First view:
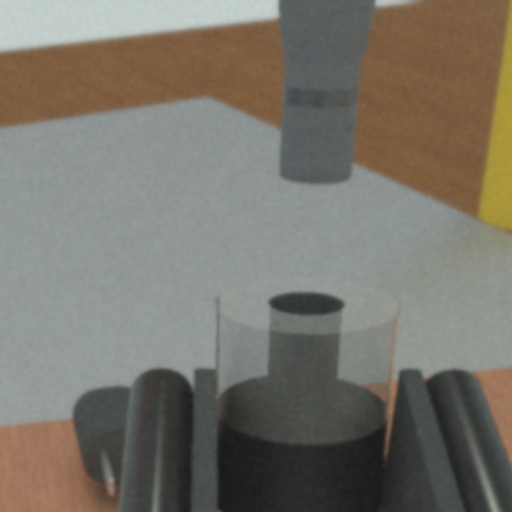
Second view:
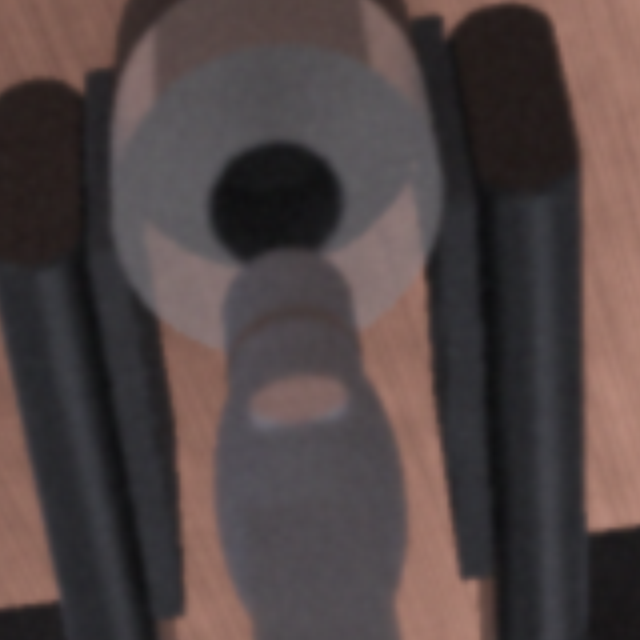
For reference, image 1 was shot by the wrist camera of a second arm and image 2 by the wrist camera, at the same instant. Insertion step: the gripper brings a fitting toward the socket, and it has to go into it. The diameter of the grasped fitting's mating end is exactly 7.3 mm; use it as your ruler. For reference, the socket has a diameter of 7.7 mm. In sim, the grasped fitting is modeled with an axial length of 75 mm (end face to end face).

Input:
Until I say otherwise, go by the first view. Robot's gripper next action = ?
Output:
It's lined up and straight, so push it straight in.

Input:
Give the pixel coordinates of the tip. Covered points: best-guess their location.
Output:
[314, 177]

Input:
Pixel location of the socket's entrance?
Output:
[306, 303]

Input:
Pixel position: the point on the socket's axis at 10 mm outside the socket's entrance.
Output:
[311, 210]

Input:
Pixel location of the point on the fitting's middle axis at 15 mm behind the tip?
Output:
[325, 16]

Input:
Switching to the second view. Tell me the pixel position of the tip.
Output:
[287, 307]

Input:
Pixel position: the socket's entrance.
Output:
[275, 206]

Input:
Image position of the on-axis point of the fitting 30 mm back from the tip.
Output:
[320, 590]

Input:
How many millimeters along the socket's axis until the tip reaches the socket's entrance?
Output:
13.4 mm

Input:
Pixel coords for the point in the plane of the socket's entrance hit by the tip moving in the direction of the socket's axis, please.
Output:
[278, 206]

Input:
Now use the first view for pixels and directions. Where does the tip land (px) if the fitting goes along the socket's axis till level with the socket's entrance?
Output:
[307, 303]

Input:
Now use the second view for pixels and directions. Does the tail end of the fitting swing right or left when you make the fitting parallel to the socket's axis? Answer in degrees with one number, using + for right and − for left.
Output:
-1

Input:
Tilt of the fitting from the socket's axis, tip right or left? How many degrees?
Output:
Left, 1 deg
